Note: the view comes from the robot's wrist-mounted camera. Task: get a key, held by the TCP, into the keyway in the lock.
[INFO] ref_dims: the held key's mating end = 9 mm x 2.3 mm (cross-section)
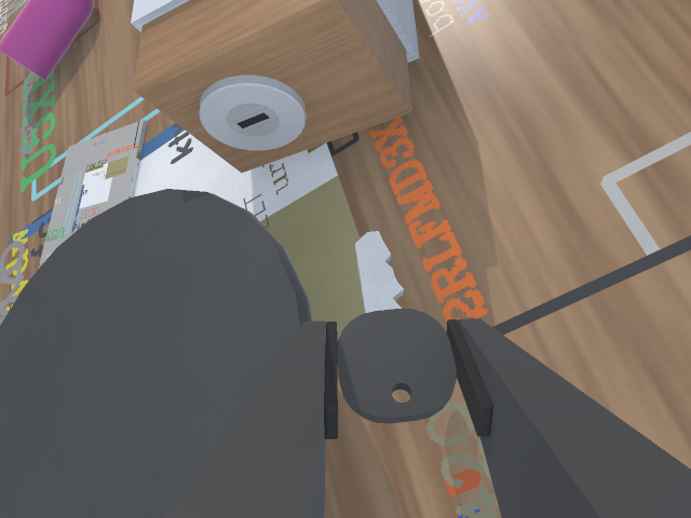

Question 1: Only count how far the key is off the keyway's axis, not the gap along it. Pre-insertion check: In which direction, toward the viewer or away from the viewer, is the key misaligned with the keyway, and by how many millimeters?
Toward the viewer, 15 mm

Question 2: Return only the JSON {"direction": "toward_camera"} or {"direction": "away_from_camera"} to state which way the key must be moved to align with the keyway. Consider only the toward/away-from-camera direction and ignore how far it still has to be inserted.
{"direction": "away_from_camera"}

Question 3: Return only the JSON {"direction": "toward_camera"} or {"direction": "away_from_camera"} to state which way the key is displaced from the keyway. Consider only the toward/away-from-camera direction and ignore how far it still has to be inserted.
{"direction": "toward_camera"}

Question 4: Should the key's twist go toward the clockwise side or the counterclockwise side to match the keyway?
counterclockwise

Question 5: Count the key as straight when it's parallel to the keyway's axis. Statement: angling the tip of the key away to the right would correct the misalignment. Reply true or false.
true

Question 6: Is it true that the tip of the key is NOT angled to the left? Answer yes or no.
no

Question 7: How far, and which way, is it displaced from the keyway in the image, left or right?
30 mm right

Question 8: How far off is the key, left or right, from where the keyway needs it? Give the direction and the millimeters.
30 mm right

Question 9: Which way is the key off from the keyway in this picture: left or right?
right

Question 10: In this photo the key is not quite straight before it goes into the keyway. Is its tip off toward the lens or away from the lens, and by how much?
Away from the lens, 10°

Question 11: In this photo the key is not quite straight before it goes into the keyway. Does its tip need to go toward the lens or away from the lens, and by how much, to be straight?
Toward the lens, 10°
